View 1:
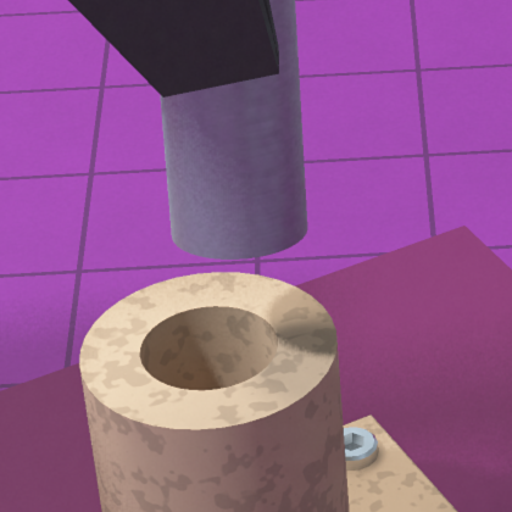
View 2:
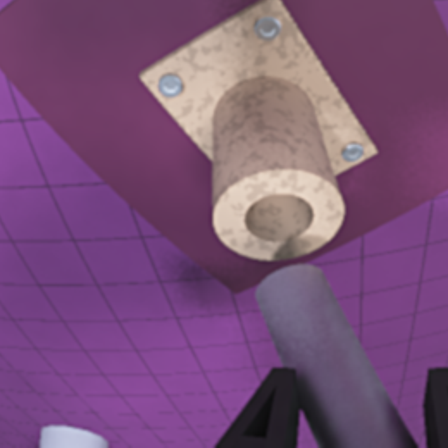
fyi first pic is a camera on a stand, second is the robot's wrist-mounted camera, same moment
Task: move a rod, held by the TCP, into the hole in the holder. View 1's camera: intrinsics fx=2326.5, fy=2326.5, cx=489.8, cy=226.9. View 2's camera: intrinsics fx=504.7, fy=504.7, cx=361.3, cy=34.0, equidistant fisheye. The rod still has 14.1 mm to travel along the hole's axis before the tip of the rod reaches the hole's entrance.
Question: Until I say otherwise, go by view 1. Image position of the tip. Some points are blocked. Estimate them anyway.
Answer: [239, 230]
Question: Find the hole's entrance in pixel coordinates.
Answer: [208, 347]
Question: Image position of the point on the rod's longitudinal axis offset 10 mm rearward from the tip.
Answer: [233, 135]
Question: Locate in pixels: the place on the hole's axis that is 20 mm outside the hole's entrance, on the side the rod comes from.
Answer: [190, 182]
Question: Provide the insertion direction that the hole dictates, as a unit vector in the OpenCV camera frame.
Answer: [0.02, 0.82, 0.57]
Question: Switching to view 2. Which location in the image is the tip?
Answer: [290, 287]
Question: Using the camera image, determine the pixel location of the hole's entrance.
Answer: [279, 218]
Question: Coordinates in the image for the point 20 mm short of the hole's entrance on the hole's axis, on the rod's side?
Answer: [294, 300]
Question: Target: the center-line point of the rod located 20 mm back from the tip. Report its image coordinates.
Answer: [332, 378]
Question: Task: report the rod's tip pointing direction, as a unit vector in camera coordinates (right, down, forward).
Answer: [-0.41, -0.42, 0.81]
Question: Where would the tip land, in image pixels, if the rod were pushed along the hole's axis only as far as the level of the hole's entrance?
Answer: [280, 233]
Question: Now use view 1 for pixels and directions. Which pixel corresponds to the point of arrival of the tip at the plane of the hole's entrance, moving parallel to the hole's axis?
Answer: [251, 345]
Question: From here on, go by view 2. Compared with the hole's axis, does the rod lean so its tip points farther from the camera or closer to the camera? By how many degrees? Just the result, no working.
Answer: 1 deg closer
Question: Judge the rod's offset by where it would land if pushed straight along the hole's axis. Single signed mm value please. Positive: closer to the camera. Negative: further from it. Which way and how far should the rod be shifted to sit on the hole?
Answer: 4.3
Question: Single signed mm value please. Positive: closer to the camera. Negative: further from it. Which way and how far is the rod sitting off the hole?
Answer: -4.3
